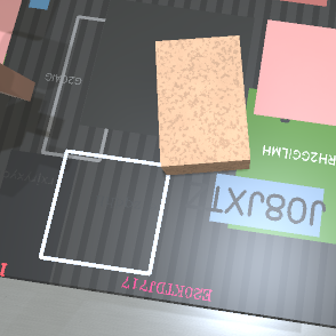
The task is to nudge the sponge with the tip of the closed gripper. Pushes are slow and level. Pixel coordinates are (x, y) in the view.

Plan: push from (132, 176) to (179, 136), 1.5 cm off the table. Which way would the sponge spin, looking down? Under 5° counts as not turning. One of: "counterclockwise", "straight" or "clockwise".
counterclockwise
